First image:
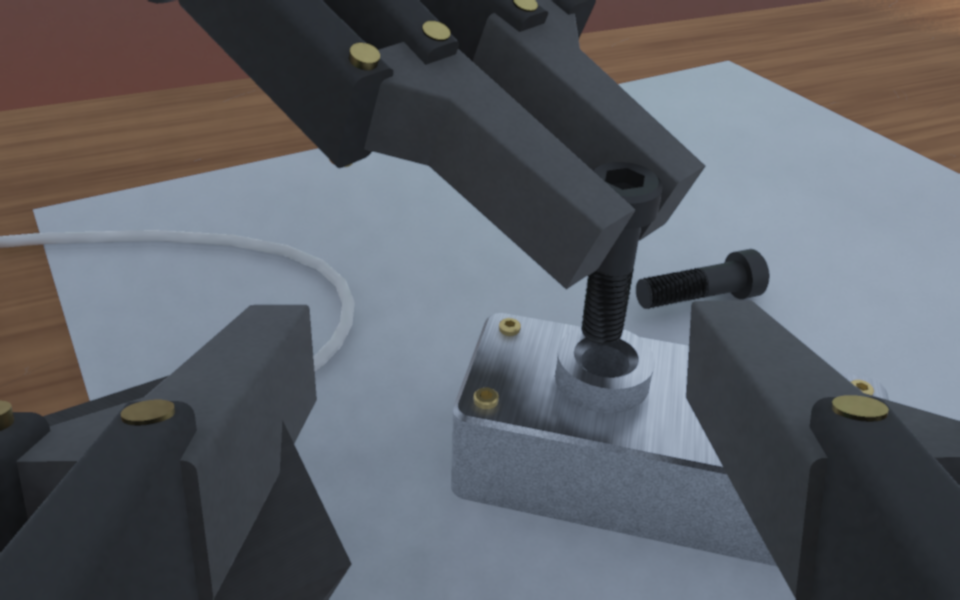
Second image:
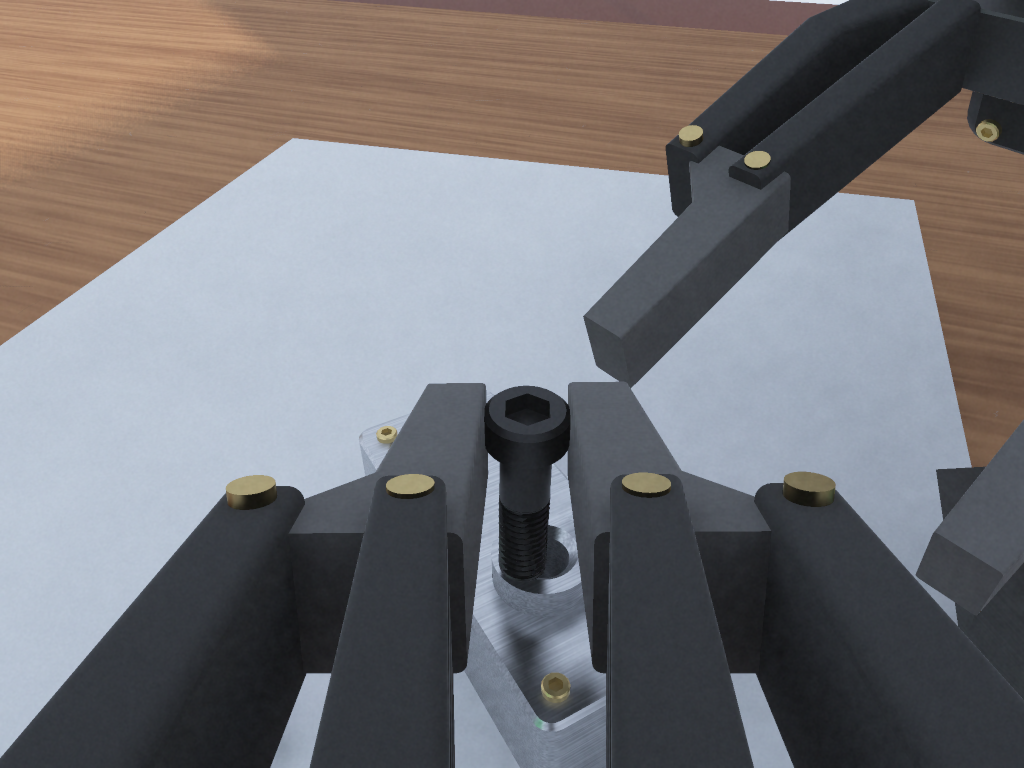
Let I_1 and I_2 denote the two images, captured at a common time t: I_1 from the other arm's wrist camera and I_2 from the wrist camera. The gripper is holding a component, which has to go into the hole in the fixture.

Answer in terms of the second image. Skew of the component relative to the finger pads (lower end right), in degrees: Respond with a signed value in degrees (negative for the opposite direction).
-2

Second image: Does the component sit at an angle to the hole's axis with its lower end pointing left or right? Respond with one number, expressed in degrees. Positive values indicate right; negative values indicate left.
-2

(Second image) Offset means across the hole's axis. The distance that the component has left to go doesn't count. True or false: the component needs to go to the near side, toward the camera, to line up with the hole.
False

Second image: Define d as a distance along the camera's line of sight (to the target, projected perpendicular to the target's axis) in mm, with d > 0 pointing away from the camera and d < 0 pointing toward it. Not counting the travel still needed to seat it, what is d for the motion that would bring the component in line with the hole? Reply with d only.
4
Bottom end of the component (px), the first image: [601, 331]
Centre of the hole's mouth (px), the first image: [606, 355]
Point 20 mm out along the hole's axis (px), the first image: [621, 265]
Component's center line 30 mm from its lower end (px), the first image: [622, 193]
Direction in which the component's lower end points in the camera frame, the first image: [-0.02, 0.78, 0.63]
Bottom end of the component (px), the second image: [522, 564]
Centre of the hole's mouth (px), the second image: [543, 551]
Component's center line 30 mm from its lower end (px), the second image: [527, 424]
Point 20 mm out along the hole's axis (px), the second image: [543, 465]
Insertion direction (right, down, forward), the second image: [0.02, 0.79, 0.61]
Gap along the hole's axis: 1 mm
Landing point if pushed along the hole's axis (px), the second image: [522, 569]
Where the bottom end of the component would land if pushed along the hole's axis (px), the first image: [600, 337]

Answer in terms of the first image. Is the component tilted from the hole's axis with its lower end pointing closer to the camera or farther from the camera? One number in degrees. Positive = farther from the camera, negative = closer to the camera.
2

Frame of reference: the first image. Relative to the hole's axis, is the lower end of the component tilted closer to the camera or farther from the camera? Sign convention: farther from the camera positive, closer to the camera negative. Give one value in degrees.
2
